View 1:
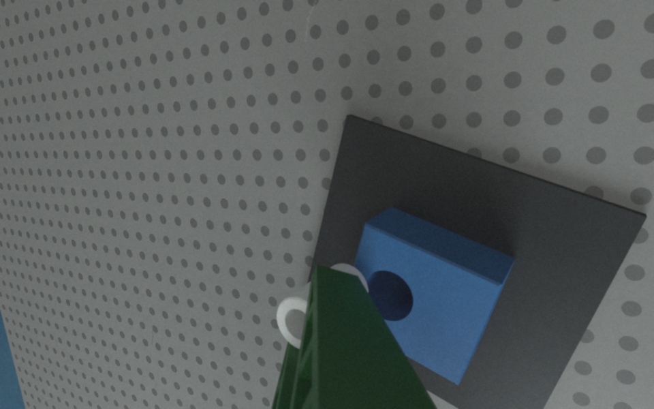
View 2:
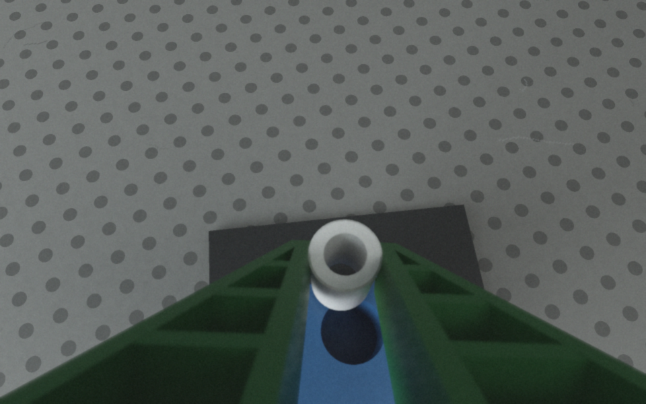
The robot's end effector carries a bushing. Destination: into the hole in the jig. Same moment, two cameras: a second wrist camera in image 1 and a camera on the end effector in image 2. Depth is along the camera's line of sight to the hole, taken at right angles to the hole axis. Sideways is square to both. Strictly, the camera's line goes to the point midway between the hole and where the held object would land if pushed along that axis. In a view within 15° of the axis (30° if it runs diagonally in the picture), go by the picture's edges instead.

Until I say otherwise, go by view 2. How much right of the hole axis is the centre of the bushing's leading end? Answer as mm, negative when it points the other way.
-3.3
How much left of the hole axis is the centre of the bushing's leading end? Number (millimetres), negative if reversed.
3.3
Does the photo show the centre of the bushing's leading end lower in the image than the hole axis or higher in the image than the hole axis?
Higher
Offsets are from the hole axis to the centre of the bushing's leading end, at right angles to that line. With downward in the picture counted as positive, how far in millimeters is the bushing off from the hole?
-13.5 mm
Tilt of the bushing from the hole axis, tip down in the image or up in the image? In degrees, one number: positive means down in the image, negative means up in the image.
0
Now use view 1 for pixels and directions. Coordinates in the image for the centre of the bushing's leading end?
(346, 286)
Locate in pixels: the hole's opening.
(387, 296)
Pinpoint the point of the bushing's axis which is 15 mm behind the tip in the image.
(323, 304)
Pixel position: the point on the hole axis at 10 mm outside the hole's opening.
(374, 308)
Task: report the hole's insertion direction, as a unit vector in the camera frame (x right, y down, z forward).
[0.52, -0.23, 0.82]
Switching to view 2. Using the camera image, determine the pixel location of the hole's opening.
(352, 330)
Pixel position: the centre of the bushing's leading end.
(340, 280)
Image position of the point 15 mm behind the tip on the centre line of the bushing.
(342, 268)
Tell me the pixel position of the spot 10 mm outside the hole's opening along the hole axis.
(355, 326)
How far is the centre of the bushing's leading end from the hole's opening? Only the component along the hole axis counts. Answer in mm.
3.9 mm
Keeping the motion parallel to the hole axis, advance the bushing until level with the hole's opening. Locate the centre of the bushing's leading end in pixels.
(340, 283)
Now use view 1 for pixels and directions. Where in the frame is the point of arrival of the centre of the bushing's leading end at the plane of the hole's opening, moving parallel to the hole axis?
(351, 282)
